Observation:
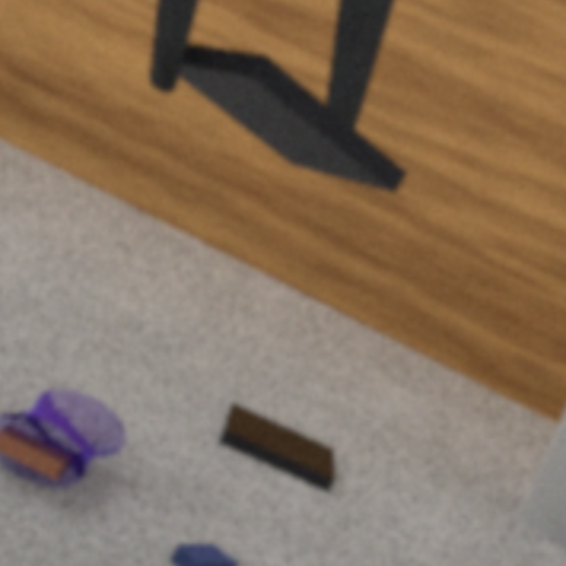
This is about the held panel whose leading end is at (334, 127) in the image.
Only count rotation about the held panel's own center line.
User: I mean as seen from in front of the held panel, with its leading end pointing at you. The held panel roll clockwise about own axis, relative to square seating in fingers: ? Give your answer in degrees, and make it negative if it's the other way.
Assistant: 10
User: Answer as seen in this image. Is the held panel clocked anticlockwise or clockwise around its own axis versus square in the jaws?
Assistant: Clockwise
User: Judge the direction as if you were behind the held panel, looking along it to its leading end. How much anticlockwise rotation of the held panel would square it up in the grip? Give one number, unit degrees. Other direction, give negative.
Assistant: -10
